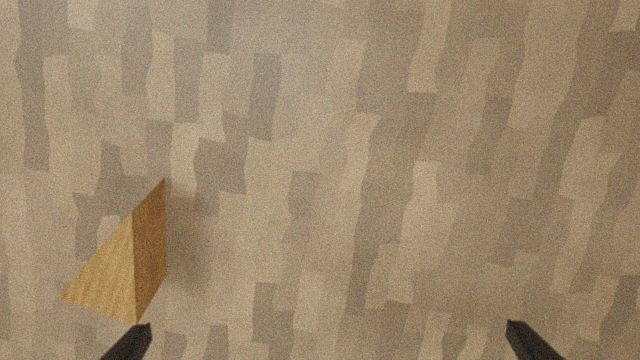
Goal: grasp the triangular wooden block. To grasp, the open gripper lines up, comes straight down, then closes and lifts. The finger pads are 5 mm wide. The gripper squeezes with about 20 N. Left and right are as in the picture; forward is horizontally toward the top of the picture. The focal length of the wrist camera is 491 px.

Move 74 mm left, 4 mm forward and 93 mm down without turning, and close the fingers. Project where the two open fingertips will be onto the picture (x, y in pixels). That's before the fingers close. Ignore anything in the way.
[52, 189] and [261, 187]

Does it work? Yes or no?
Yes
